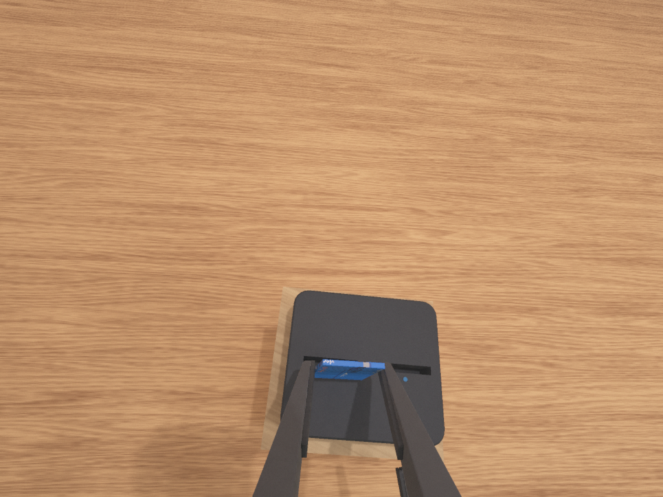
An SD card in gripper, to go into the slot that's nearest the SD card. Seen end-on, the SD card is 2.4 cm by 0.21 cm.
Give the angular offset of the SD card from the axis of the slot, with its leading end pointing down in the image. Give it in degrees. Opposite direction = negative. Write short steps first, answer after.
Leading end at [336, 376]
30 mm back along its center line: [352, 364]
If it were straight, that would be at [345, 370]
The difference has a component of 5.9 px up in the image
At about 2.8 px/mm, that's 5.9 / 2.8 = 2.1 mm
Its tail end leans asin(2.1 / 30) = 4° that way, so its leading end points down in the image
Final answer: 4
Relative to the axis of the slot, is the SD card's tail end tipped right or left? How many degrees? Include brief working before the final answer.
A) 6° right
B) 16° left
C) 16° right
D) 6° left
Leading end at [336, 376]
30 mm back along its center line: [352, 364]
If it were straight, that would be at [345, 370]
The difference has a component of 7.8 px right
At about 2.62 px/mm, that's 7.8 / 2.62 = 3.0 mm
Its tail end leans asin(3.0 / 30) = 6° that way, so its leading end points left
Final answer: A
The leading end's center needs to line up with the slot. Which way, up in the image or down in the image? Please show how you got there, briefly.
Leading end at [336, 376], slot at [330, 362]
Gap along the axis ≈ 2.6 mm
Pushed straight in, it lands at [335, 376]
Its miss has a component of 14.4 px down in the image
Scale that way ≈ 2.26 px/mm
Offset = 14.4 / 2.26 = 6.4 mm
Final answer: up
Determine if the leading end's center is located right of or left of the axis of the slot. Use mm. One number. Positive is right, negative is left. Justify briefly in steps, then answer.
Leading end at [336, 376], slot at [330, 362]
Gap along the axis ≈ 2.6 mm
Pushed straight in, it lands at [335, 376]
Its miss has a component of 4.9 px right
Scale that way ≈ 2.12 px/mm
Offset = 4.9 / 2.12 = 2.3 mm
Final answer: 2.3
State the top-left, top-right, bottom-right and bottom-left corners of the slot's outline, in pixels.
[303, 355], [357, 360], [357, 369], [302, 364]
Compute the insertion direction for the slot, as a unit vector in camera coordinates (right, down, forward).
[-0.09, 0.42, 0.90]
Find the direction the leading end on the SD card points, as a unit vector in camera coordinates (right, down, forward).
[-0.19, 0.48, 0.86]
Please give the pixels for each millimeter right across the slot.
2.1
